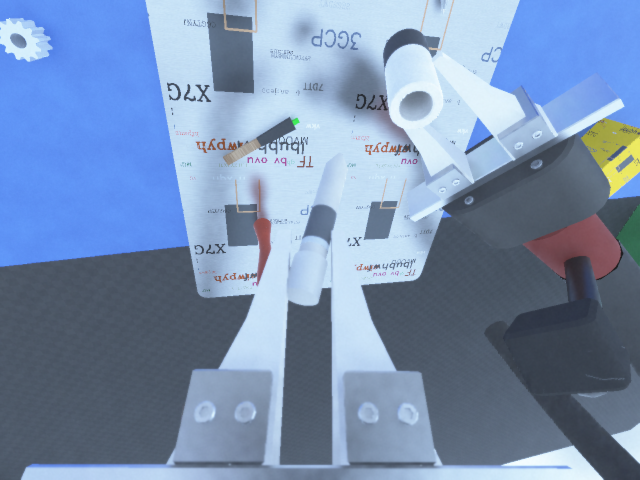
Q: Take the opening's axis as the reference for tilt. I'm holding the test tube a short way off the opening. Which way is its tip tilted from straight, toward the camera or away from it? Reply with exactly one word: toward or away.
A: away
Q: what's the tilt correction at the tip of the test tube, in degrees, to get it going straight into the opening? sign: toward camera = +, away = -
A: +2°
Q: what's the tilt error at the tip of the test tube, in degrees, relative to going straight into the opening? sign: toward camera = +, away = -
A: -2°
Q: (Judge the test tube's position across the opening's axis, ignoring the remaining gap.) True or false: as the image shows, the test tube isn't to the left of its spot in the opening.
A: False
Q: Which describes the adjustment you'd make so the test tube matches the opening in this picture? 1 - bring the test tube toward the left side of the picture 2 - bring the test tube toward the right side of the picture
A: 2
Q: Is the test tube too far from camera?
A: Yes
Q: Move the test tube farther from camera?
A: No
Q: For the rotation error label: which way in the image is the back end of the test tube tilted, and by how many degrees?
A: Left, 9°
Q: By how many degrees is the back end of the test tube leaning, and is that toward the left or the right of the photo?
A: 9°, toward the left.
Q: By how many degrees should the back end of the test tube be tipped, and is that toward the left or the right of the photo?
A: 9°, toward the right.
